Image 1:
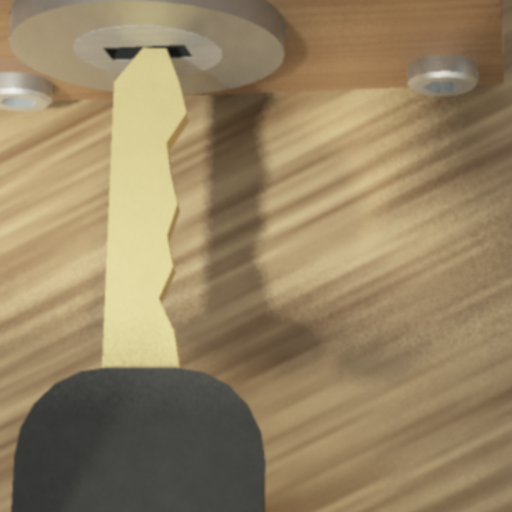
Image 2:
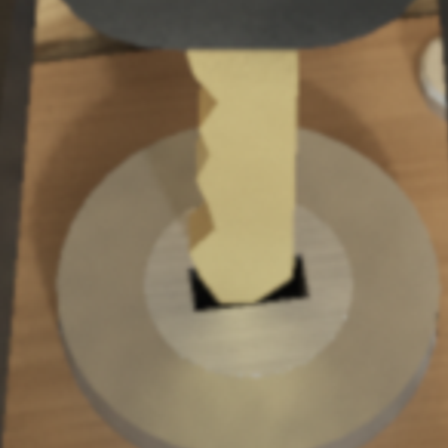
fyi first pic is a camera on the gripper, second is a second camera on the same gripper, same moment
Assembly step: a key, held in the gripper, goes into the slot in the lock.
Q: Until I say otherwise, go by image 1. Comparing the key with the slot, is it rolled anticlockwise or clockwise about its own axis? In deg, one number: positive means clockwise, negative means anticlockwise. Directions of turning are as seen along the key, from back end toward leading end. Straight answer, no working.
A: 8

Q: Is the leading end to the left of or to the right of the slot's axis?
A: right

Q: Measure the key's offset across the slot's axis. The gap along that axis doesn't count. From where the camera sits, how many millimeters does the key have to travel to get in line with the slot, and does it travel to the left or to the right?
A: 0.7 mm, to the left

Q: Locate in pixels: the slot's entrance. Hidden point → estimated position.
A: (148,52)

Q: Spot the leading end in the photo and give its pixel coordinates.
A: (156,53)

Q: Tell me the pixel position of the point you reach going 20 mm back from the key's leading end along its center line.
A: (147,288)

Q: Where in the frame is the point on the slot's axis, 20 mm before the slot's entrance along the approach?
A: (139,286)

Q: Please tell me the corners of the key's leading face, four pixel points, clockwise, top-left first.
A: (142,48), (166,48), (169,58), (146,58)

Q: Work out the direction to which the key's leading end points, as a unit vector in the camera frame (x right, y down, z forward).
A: [0.01, -0.97, 0.23]

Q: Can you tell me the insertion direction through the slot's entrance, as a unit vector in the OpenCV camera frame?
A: [0.01, -0.97, 0.23]

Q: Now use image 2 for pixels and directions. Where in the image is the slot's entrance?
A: (248,283)

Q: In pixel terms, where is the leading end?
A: (237,283)

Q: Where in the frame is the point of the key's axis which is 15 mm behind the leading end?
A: (237,144)

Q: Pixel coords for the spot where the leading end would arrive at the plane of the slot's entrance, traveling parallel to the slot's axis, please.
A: (237,285)

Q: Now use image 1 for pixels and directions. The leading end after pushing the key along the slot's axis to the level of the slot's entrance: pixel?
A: (156,51)

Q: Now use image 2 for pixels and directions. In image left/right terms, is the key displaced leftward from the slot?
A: Yes

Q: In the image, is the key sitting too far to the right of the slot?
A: No
